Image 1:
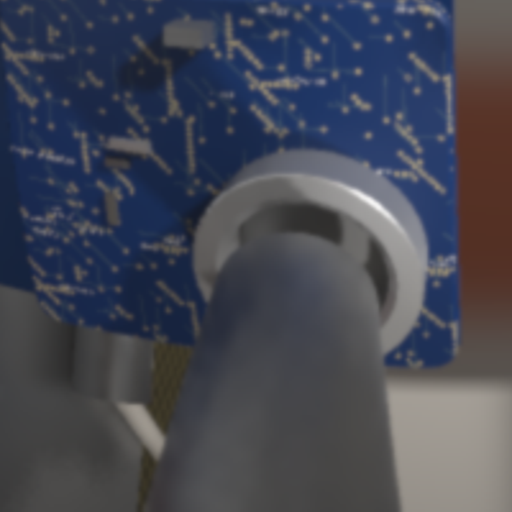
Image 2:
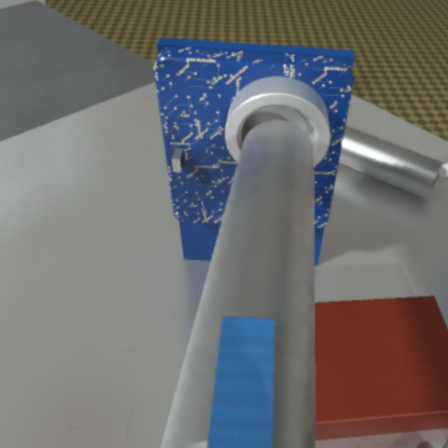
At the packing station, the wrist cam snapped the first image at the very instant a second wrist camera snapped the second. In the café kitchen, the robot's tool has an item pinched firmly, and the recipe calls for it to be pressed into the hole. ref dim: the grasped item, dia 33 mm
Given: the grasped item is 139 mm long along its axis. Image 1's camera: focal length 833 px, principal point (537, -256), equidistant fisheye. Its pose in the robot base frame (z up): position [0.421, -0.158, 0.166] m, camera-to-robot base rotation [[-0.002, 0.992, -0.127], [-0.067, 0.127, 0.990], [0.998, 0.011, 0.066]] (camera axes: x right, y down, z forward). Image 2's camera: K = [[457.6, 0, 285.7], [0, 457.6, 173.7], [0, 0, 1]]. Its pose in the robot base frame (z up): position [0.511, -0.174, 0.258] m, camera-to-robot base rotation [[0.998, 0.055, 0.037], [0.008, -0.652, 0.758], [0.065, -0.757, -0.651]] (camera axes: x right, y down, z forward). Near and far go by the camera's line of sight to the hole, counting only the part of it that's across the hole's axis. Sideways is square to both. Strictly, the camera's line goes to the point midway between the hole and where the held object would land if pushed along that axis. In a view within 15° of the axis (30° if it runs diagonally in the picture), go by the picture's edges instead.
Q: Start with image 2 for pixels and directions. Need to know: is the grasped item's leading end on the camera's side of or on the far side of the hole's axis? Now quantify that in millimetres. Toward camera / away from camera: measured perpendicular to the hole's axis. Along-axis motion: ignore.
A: 0.0 mm
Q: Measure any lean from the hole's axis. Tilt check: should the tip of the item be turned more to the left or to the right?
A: left
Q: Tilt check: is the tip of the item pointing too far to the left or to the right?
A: right
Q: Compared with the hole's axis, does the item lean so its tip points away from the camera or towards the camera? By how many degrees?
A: 9 deg away
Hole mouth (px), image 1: (305, 278)
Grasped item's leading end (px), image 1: (295, 303)
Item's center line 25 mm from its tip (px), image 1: (289, 366)
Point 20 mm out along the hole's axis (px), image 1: (286, 325)
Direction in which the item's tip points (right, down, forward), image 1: [-0.21, 0.17, 0.96]
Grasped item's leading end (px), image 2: (277, 152)
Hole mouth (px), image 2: (277, 139)
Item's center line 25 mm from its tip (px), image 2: (274, 182)
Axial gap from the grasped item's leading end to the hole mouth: 10.3 mm
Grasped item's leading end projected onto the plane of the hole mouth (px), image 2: (278, 139)
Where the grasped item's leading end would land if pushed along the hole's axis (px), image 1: (305, 280)
